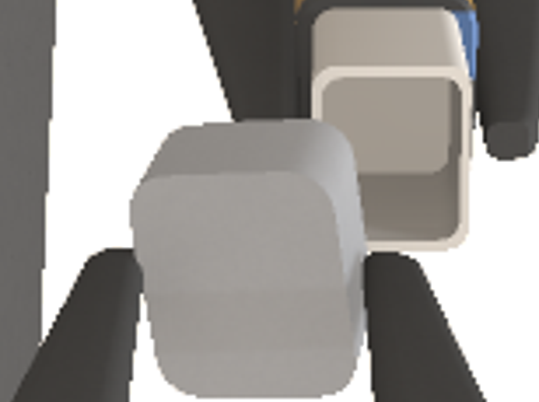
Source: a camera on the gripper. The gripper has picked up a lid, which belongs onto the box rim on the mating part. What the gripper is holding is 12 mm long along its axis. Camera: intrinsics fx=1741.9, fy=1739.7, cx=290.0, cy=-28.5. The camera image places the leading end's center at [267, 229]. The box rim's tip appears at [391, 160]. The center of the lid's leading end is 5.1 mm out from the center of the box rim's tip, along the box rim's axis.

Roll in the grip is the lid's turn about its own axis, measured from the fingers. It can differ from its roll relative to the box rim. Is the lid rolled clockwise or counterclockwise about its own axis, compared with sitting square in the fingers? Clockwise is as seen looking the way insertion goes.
counterclockwise
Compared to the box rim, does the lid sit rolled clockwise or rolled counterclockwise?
counterclockwise
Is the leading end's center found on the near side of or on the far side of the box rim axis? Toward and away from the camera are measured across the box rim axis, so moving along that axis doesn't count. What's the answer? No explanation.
far side
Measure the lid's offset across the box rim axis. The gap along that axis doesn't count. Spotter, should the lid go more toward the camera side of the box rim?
Yes
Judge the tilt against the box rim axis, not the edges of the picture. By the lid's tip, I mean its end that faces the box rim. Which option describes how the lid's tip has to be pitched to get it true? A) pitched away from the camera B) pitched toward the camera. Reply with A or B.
A
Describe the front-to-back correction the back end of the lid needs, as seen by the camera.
Leaning toward the camera
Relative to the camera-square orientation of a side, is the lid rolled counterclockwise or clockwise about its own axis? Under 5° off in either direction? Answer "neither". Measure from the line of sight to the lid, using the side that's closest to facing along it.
counterclockwise
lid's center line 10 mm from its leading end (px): [247, 277]
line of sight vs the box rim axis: 24°
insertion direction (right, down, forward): [0.02, -0.30, 0.95]
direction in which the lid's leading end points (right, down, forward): [0.19, -0.36, 0.91]
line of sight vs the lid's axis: 32°
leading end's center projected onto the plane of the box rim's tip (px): [268, 209]
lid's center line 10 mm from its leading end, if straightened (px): [263, 272]
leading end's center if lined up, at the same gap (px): [393, 179]
